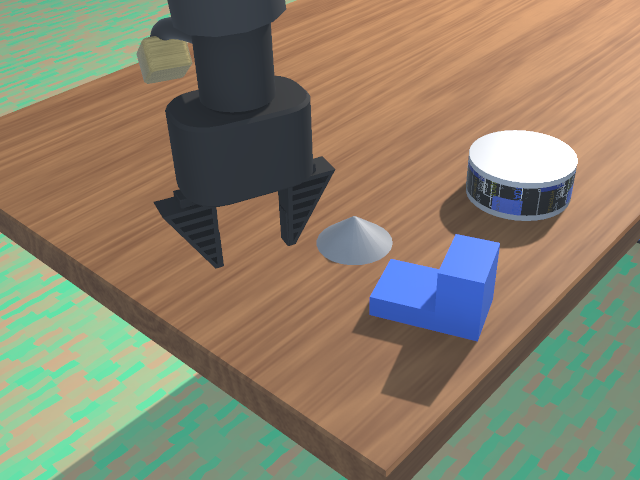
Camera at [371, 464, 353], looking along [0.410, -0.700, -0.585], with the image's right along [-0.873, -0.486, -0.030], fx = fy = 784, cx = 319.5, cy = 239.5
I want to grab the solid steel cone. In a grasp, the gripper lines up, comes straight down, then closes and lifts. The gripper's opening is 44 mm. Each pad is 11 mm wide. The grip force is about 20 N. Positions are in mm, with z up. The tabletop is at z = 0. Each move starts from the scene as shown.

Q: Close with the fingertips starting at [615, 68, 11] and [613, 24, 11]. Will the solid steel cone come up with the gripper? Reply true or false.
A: false

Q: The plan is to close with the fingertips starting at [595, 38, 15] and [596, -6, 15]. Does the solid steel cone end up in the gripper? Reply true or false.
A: false
